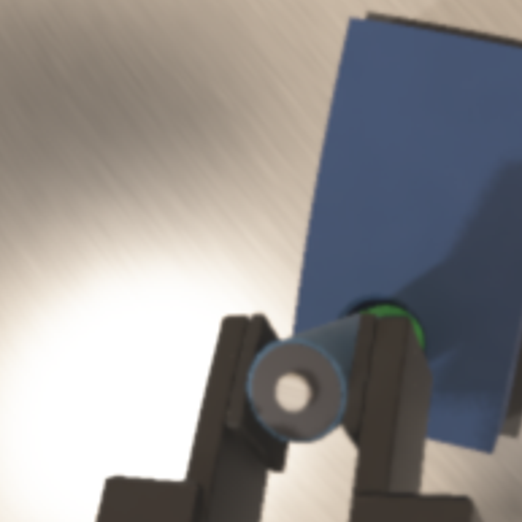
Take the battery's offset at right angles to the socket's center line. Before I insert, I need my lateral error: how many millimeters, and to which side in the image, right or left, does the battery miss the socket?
2.1 mm, right
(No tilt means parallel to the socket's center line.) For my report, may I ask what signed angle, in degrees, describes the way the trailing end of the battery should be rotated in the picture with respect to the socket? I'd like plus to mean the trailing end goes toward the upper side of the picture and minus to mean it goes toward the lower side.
-6°
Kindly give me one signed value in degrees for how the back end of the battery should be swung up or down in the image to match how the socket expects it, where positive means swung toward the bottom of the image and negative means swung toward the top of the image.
+6°
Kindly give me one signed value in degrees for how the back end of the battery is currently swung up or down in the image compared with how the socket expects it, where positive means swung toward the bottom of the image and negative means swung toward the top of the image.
-6°
